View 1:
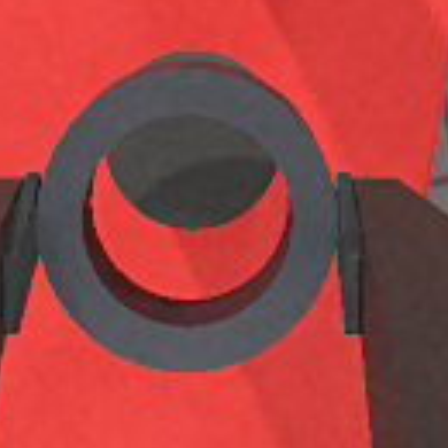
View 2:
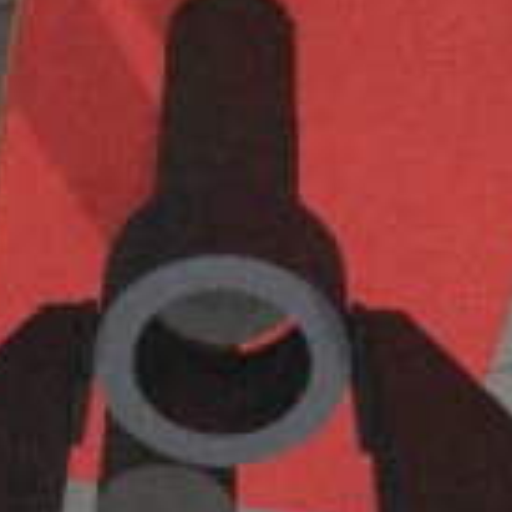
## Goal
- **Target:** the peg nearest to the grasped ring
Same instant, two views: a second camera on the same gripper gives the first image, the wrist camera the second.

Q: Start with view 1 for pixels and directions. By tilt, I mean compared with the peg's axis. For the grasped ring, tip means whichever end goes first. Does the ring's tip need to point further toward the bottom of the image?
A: Yes
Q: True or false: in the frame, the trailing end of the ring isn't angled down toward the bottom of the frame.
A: False
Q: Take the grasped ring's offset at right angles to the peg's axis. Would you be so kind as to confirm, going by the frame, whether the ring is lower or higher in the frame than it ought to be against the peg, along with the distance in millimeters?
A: Lower, 4 mm
